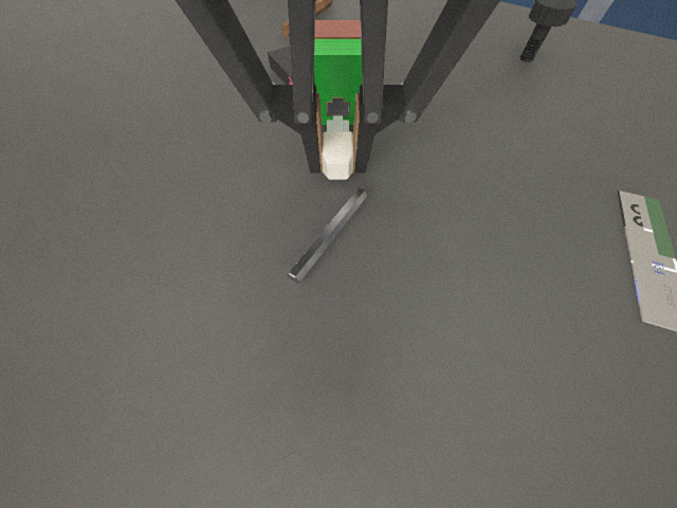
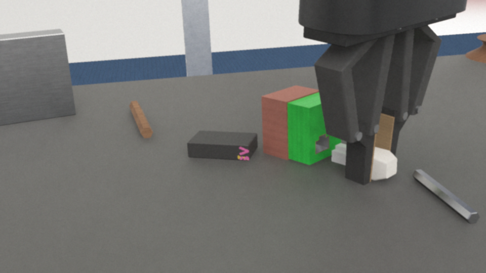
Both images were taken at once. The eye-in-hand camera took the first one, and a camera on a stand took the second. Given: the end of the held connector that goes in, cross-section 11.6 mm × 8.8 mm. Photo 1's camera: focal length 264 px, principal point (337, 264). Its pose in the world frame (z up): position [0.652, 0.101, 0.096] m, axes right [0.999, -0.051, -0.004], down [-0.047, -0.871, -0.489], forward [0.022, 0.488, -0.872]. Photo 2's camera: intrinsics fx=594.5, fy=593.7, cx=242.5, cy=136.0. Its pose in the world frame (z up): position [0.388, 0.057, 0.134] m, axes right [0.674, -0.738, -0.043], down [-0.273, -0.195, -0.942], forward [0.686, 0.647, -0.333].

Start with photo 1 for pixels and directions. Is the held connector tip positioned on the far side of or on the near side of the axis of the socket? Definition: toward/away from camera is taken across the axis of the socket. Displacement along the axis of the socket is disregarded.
Far side

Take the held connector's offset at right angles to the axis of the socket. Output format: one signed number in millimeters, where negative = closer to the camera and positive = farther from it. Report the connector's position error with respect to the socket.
2
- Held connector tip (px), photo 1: (337, 125)
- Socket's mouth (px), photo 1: (338, 109)
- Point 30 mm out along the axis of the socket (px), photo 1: (338, 144)
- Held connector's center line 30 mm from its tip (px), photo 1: (337, 163)
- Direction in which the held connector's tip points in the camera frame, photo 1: [0.00, -0.87, 0.49]
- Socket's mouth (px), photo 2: (322, 144)
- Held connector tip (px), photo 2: (337, 153)
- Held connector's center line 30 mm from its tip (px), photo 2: (382, 165)
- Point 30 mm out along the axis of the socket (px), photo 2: (365, 156)
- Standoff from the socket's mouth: 11 mm
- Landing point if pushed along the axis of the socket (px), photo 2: (322, 148)
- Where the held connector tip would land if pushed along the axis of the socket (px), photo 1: (337, 113)

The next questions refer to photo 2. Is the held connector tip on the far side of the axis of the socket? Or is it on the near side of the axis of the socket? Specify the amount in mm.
Far side, 1 mm
